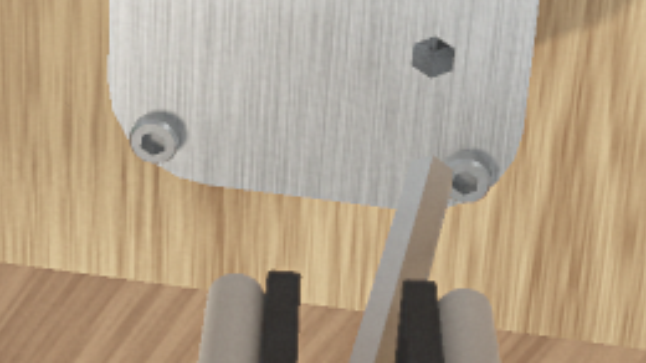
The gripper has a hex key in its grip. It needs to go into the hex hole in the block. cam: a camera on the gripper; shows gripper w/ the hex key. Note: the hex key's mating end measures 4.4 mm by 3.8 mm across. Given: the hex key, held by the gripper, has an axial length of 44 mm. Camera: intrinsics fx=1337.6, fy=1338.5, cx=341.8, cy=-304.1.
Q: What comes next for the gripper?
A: Swing the hex key's rear end 7° to the right, pivoting on its tip. Shift the hex key 0.1 cm to the left. Then push it straight in.
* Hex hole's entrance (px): (433,57)
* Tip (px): (431,174)
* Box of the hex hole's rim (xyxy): [411, 36, 455, 77]
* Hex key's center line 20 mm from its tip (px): (387,331)

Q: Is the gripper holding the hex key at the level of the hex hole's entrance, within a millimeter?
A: No
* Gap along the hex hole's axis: 1.9 cm
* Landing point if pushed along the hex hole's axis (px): (440,58)
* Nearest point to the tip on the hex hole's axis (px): (423,172)
